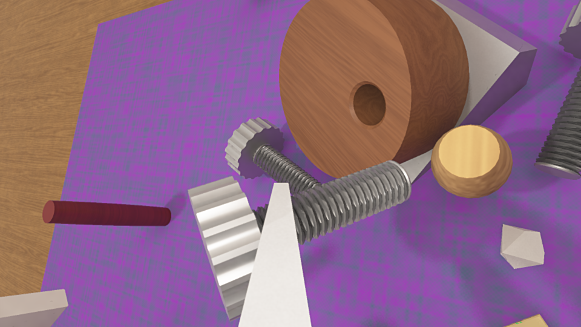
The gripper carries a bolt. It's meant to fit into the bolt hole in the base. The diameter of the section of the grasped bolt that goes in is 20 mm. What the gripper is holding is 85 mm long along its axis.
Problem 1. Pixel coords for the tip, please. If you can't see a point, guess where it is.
(396, 180)

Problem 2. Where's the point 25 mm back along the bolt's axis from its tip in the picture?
(349, 199)

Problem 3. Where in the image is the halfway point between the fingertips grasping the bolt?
(281, 206)

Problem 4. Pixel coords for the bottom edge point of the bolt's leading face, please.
(403, 200)

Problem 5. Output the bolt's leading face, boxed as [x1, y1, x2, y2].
[383, 161, 411, 200]

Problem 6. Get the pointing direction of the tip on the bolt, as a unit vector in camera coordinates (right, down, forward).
[0.90, -0.29, 0.33]

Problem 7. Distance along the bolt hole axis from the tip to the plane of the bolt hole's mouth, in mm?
13.0 mm

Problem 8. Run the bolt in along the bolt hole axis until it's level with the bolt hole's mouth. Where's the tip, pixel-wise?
(414, 172)

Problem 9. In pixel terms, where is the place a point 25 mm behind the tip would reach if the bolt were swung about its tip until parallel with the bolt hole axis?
(357, 199)

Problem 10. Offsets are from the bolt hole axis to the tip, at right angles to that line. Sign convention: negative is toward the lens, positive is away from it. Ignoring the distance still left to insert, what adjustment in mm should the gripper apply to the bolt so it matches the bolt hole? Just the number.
13.1

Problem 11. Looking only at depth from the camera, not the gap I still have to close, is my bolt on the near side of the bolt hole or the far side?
It's on the near side.

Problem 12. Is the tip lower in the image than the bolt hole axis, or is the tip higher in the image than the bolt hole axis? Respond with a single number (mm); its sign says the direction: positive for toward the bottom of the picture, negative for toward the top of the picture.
38.0

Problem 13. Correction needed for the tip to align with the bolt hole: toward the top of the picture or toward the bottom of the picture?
Up

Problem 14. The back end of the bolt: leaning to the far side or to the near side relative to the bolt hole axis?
Far side

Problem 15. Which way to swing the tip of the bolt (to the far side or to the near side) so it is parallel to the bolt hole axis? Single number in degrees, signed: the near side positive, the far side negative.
-13
